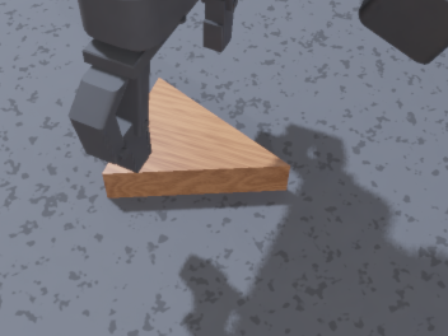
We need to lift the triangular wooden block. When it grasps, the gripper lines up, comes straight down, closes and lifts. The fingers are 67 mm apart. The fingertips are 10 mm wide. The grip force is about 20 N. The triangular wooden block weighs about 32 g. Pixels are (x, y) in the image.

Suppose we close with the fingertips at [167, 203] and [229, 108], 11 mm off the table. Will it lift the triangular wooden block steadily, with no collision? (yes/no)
yes
